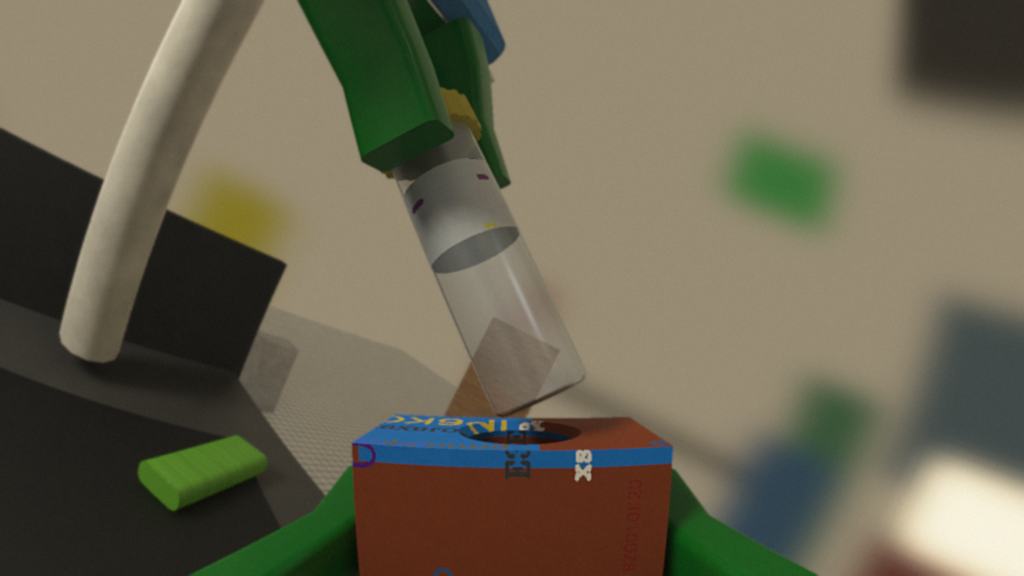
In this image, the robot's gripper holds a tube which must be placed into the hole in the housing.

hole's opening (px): (519, 431)
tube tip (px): (543, 398)
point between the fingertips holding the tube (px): (446, 172)
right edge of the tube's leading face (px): (584, 379)
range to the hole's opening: 9.4 cm
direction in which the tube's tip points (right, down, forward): [0.41, 0.89, -0.19]
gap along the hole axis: 6.5 mm
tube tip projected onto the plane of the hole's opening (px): (542, 431)
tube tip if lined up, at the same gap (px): (520, 398)

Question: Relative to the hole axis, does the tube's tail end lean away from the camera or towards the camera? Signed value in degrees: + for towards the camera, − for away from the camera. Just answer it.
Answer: -5

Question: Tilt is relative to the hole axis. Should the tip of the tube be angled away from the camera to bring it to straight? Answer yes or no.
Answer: yes

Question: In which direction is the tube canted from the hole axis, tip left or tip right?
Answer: right
